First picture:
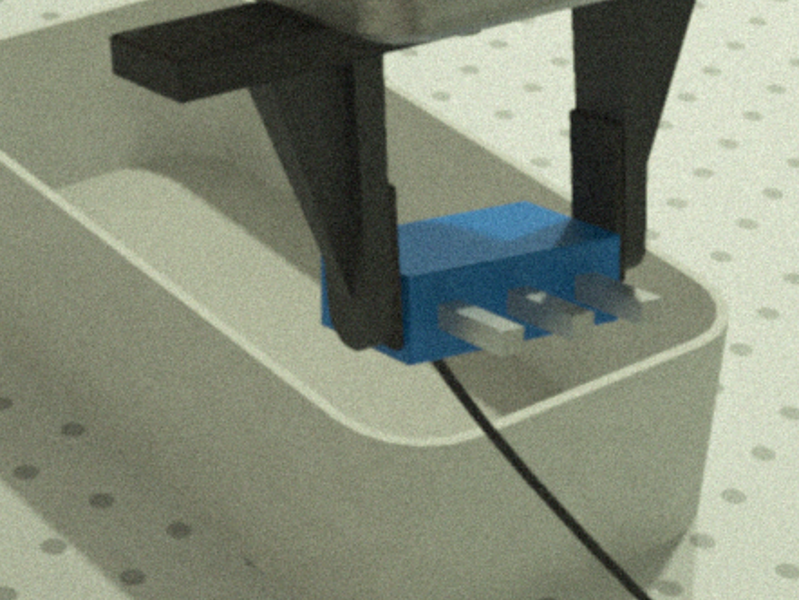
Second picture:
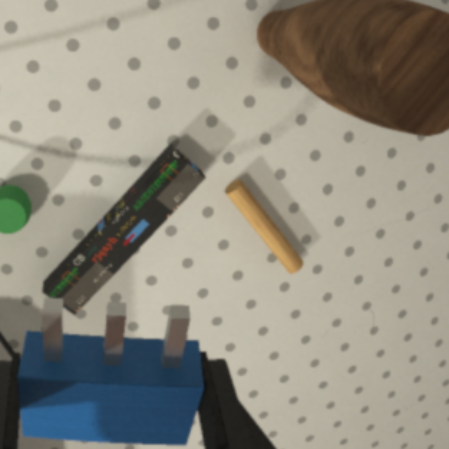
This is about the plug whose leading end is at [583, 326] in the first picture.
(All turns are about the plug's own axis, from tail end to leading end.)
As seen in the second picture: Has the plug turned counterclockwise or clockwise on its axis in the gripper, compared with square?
Clockwise
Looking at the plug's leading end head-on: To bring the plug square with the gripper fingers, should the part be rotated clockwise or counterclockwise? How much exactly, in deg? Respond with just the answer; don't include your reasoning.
Counterclockwise, 5°
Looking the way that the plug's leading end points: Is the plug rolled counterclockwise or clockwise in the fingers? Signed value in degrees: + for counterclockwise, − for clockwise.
+5
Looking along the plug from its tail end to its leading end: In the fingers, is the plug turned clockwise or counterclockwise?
Counterclockwise
